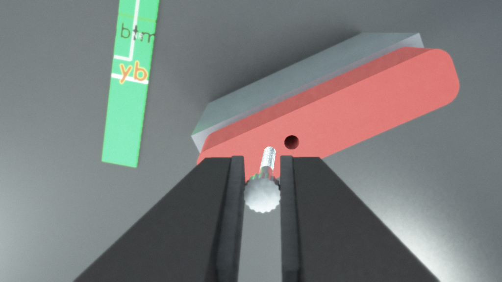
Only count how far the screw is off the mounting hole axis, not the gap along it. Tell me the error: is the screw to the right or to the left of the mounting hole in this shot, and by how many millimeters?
To the left, 6.3 millimeters
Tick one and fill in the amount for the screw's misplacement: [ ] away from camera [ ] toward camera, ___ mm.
Toward camera, 4.1 mm
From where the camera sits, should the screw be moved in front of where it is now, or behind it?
behind
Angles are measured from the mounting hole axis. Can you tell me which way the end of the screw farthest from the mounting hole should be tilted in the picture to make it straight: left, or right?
Right
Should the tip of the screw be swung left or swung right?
It should be swung left.
